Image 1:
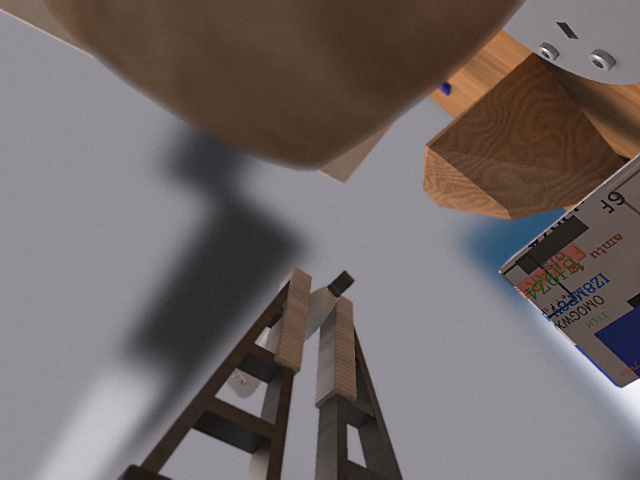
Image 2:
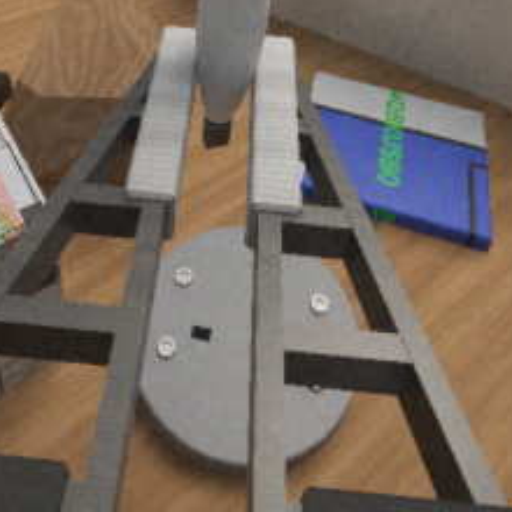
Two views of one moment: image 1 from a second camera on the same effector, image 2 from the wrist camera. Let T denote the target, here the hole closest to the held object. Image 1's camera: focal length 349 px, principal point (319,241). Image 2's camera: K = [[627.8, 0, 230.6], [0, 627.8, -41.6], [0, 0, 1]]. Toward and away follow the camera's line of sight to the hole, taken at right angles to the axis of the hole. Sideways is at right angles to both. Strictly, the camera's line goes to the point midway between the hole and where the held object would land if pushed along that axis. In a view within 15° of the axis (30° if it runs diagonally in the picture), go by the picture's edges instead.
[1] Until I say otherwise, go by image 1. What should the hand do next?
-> Tilt the held object's back end 3° right, pivoting on its leading end. Turn it 28° clockwise, as seen from its back end. Move the held object 2 mm left and 4 mm to the far side. Then guide it straight in.
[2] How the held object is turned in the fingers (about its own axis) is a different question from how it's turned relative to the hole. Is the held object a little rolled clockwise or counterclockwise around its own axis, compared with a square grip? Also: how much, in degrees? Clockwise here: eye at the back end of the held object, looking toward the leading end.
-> Hard to tell from this view: somewhere between 15° counterclockwise and 43° counterclockwise. I'd look again from closer, or from another side.
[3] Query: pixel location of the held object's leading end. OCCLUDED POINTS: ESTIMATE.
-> (348,276)
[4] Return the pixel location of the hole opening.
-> (567,30)
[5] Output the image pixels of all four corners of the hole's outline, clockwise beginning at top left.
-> (555,22), (565,22), (579,39), (569,38)
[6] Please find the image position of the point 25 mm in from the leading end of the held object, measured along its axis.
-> (290,330)
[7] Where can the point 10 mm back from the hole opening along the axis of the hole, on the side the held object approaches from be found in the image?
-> (521,79)
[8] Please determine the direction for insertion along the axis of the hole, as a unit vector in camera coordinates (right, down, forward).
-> [0.59, -0.69, -0.42]
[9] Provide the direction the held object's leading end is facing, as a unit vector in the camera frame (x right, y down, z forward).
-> [0.61, -0.65, -0.45]
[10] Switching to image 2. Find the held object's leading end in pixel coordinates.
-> (215,142)
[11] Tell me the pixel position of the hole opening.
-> (201,333)
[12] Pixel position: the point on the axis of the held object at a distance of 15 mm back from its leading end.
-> (225,67)
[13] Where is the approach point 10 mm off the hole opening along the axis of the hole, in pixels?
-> (203,307)
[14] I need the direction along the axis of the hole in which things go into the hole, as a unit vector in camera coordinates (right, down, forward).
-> [-0.08, 0.85, 0.52]
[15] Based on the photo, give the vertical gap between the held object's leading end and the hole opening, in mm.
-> 64
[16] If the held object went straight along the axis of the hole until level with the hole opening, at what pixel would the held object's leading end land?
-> (196,353)
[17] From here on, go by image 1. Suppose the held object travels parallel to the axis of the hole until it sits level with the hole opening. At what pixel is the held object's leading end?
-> (584,32)
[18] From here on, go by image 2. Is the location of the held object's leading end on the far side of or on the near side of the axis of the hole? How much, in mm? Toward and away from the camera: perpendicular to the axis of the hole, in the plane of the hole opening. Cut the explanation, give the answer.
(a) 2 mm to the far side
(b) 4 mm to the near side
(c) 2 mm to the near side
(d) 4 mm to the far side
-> b
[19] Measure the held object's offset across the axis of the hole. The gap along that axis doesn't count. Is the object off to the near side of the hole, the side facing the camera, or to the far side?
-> near
